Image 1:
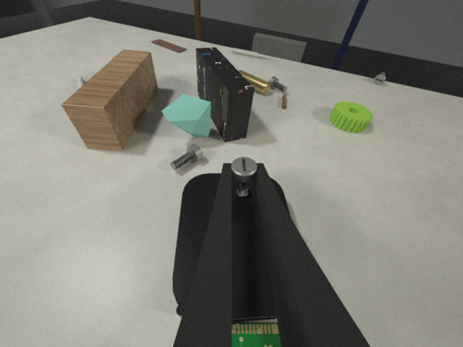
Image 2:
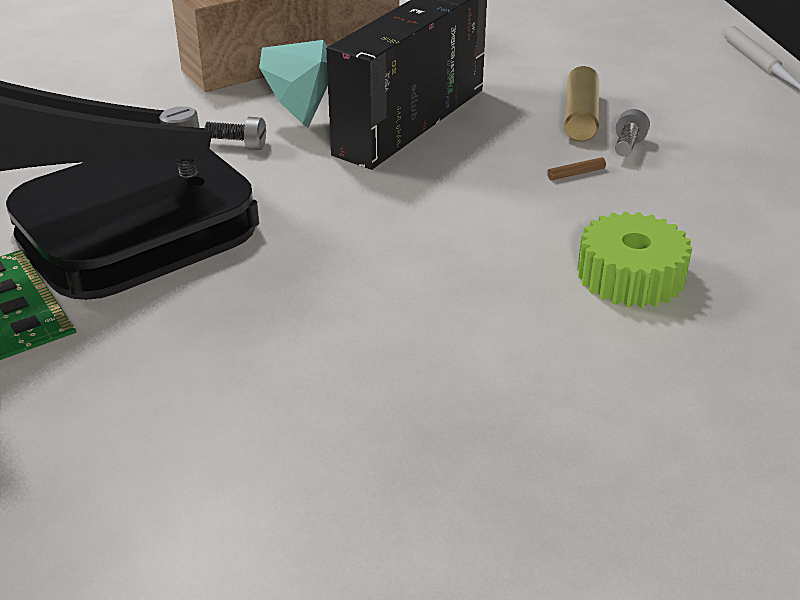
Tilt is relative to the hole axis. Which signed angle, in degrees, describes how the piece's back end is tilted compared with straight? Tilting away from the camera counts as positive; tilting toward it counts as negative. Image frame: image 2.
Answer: +4°

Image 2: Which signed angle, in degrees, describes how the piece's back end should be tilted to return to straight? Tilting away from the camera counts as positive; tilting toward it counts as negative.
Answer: -4°

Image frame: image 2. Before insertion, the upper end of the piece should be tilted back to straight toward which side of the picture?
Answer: Right

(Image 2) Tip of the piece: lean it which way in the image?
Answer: Left

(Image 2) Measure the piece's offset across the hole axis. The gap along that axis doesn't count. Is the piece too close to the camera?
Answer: No.

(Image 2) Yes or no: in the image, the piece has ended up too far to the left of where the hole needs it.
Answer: Yes

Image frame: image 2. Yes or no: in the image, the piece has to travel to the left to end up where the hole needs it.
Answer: No

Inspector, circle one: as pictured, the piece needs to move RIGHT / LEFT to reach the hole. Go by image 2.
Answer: Right
